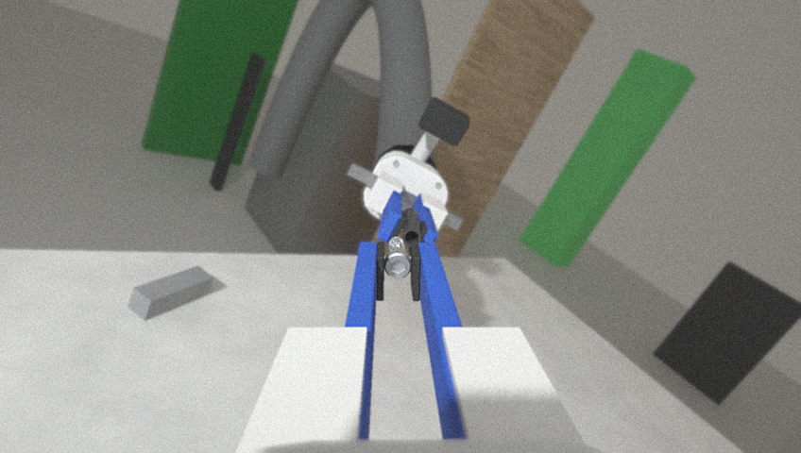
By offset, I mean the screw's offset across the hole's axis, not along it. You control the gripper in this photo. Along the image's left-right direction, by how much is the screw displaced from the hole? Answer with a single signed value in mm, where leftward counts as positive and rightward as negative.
+7 mm
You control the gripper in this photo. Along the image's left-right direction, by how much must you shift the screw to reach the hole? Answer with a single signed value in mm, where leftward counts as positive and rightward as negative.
-7 mm
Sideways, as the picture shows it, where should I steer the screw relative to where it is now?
Further right
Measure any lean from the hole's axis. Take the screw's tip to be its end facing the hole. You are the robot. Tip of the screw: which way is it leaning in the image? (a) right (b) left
b
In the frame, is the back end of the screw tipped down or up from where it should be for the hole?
down
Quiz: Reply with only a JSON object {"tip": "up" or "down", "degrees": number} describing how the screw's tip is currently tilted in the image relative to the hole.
{"tip": "up", "degrees": 2}
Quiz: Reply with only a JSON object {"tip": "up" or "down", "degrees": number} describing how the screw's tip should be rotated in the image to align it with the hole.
{"tip": "down", "degrees": 2}
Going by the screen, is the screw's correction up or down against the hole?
The correction is down on the screen.
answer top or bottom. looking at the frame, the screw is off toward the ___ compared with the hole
top
